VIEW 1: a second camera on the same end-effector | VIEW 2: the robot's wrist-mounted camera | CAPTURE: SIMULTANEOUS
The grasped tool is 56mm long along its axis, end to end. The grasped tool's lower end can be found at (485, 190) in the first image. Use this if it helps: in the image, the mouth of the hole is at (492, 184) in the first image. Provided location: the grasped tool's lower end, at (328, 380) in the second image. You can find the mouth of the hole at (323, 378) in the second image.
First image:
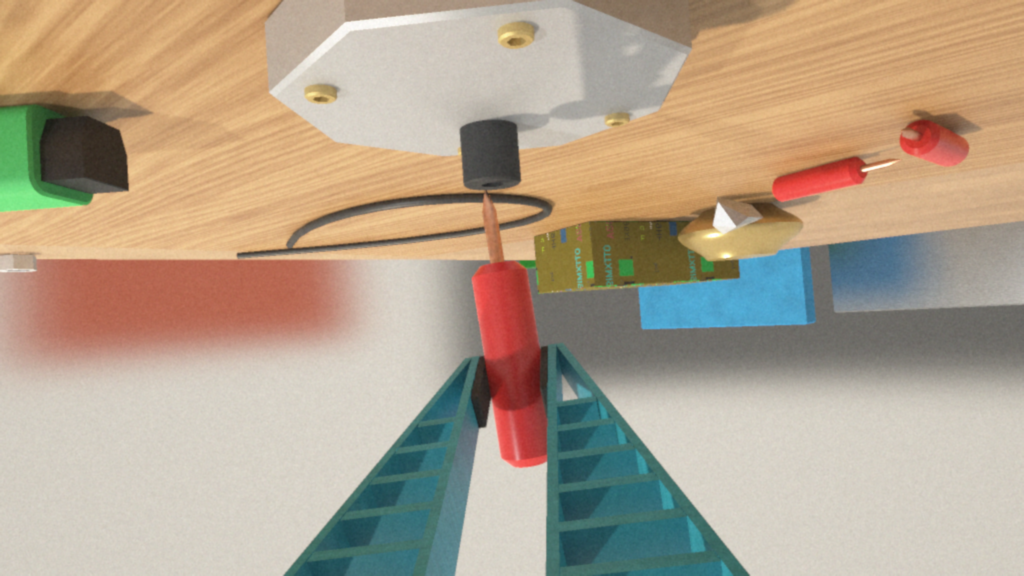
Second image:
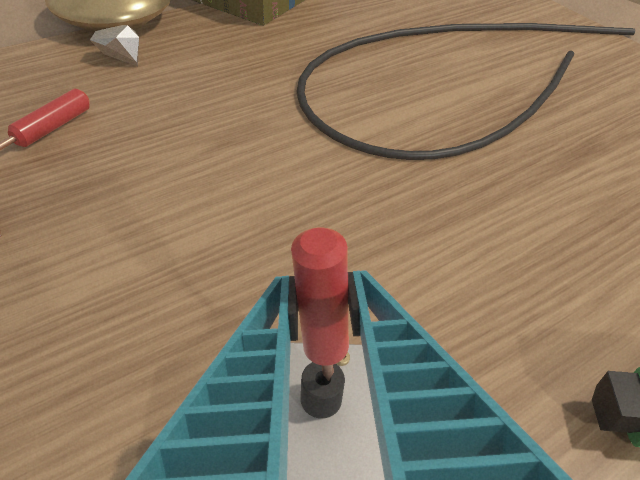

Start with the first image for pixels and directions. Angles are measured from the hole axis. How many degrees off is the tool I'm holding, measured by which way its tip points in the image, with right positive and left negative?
-5°
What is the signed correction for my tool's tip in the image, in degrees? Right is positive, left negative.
5°
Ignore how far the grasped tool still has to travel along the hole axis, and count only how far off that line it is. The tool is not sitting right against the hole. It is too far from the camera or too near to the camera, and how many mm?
Too near to the camera, by 1 mm.
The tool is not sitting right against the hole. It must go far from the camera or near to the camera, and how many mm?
Far from the camera, by 1 mm.
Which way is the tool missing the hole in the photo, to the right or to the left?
It's missing it to the left.
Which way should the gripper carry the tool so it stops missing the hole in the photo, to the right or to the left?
It should carry it to the right.
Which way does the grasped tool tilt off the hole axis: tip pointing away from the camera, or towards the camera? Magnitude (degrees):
away, 1°
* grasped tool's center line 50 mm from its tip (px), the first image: (525, 433)
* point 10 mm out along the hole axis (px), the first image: (496, 232)
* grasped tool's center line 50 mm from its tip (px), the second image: (320, 260)
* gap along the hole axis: 1 mm
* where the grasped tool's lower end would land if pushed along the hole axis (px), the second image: (328, 382)
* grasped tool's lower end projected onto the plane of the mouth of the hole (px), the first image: (485, 184)
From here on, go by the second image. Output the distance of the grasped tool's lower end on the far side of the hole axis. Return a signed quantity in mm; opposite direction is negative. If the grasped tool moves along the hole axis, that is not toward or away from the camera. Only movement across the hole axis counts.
-1
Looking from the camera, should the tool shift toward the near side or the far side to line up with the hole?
Far side
